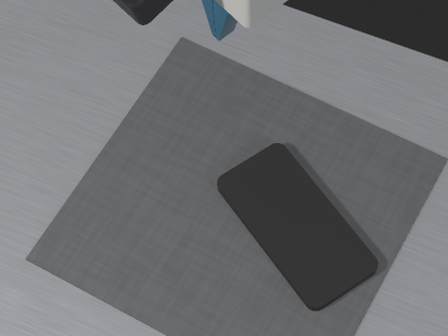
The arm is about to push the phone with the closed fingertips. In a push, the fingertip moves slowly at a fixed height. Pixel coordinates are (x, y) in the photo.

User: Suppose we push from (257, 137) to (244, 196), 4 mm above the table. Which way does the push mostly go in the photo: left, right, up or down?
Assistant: down

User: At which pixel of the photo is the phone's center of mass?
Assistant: (295, 224)

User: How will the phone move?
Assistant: It slides, and turns counterclockwise by about 20° (seen from above).
